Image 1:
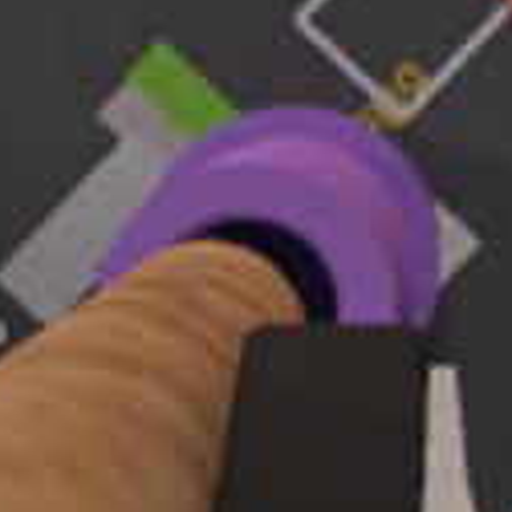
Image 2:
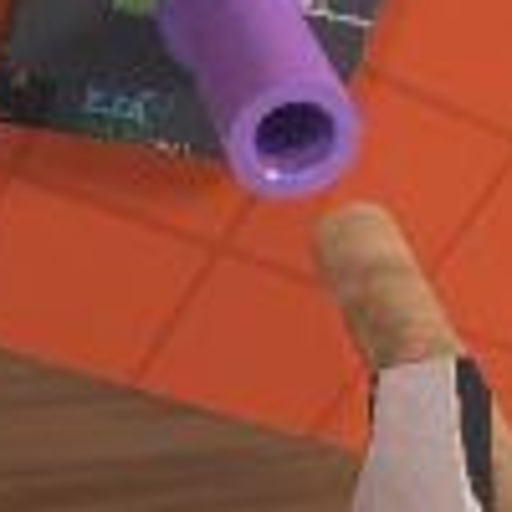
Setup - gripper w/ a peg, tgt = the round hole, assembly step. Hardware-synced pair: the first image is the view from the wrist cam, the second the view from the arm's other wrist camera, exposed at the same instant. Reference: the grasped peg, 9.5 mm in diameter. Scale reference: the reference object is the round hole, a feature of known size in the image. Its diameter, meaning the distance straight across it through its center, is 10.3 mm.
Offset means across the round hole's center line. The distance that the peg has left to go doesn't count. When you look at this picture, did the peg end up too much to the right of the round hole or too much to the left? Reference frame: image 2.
right
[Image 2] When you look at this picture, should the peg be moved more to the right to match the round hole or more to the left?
left
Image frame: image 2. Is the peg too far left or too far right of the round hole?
right
